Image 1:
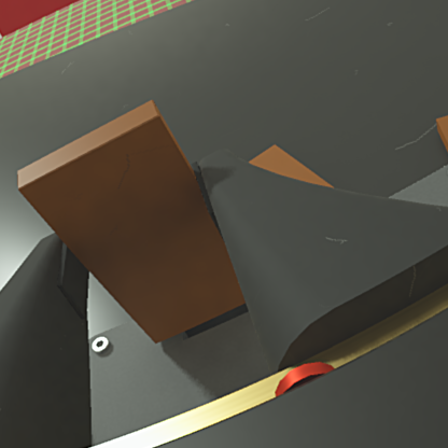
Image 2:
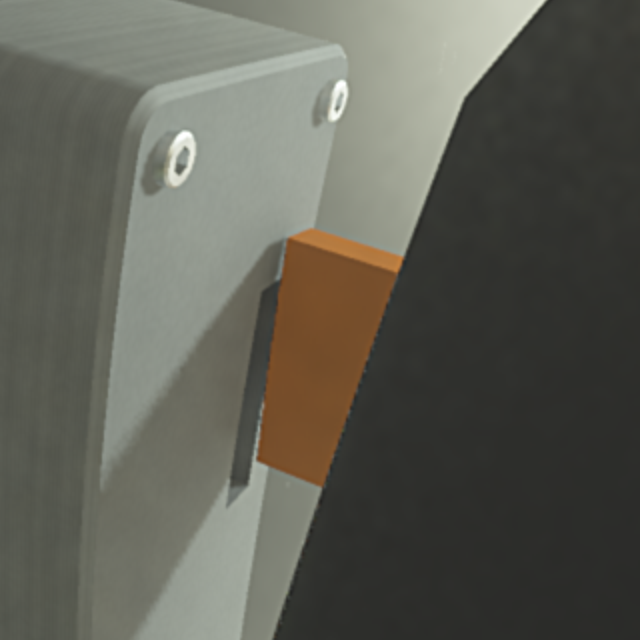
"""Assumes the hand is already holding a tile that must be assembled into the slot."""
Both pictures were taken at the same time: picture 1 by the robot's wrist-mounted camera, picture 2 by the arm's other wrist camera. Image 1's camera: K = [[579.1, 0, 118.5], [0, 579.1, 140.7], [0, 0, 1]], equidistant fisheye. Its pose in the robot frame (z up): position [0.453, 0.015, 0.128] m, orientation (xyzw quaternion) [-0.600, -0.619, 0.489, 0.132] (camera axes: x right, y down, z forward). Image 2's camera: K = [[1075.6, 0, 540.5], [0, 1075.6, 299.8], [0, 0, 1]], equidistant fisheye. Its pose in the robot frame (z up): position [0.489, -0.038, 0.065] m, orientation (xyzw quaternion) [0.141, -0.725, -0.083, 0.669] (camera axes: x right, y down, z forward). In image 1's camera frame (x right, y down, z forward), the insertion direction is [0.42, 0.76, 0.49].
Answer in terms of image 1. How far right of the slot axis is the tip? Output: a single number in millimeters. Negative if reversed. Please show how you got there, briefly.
Tip at x=205, y=312, slot at x=235, y=305
Gap along the axis ≈ 2.0 mm
Pushed straight in, it lands at x=208, y=317
Its miss has a component of 29.5 px left
Scale that way ≈ 4.44 px/mm
Offset = 29.5 / 4.44 = 6.6 mm
=> -6.6

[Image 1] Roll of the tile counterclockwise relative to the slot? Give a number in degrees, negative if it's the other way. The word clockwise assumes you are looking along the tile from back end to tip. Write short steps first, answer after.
Across its tip, its midline runs from x=153, y=335 to x=257, y=287
Matched to the slot, that would run from x=154, y=336 to x=257, y=286
So it's rolled about 1° clockwise
=> -1

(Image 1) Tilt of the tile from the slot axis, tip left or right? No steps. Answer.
right

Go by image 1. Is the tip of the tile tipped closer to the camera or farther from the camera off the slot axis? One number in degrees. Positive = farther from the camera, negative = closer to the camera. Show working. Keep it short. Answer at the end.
If it were straight, the tile would be seen about 42° from end-on
It's seen about 37° from end-on
Its back end leans 42 - 37 = 5° closer to the camera, so its tip points farther from the camera
=> 5
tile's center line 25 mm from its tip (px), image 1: x=160, y=250
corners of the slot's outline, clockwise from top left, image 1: x=177, y=320, x=285, y=270, x=295, y=289, x=183, y=340
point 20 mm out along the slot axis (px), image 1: x=206, y=248
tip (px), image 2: x=280, y=347
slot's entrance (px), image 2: x=253, y=395
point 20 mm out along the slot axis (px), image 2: x=423, y=457
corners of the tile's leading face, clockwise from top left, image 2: x=286, y=236, x=309, y=227, x=277, y=444, x=255, y=461
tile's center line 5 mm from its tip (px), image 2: x=321, y=361
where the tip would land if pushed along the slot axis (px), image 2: x=264, y=341

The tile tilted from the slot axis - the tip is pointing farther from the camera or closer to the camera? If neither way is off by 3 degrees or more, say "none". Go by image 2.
farther
